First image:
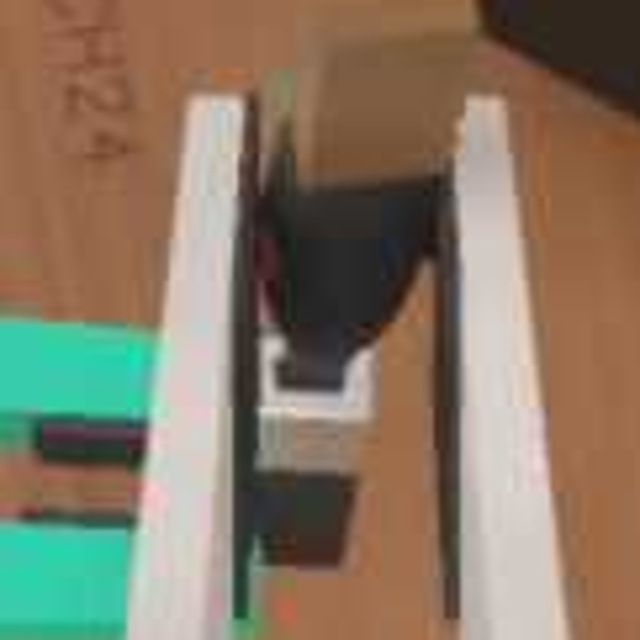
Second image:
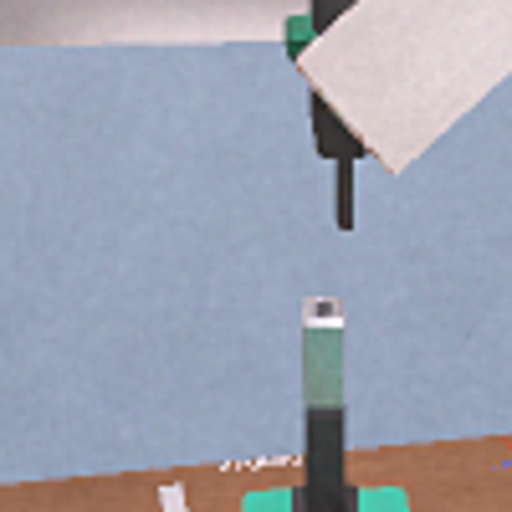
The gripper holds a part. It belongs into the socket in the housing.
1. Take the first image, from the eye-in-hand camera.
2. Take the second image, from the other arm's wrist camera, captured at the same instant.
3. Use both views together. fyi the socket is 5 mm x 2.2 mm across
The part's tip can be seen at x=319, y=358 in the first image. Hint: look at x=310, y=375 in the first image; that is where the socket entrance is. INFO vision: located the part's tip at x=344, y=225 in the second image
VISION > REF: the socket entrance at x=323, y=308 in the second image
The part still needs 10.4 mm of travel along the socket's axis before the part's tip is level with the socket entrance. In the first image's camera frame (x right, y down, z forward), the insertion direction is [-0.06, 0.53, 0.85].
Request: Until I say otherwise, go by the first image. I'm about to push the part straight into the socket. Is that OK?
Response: Not yet. Roll the part 12° clockwise, as seen from its tail end. Move the part 2.8 mm away from the camera. Then push it straight in.
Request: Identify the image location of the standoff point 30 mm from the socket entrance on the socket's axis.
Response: x=338, y=183
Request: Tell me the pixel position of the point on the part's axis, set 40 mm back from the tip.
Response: x=374, y=68
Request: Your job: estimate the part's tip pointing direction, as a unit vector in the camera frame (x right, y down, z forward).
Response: [-0.08, 0.53, 0.85]
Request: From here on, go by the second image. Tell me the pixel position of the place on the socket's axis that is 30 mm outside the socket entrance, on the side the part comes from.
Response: x=321, y=74
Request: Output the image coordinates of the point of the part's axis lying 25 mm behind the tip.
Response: x=342, y=31
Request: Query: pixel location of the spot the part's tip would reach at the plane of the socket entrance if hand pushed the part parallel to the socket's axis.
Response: x=345, y=307
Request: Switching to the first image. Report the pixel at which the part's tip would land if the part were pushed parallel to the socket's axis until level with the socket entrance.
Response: x=310, y=418
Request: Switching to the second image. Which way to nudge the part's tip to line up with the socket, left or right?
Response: left
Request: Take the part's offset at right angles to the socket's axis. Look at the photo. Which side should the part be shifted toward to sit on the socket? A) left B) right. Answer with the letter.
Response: A
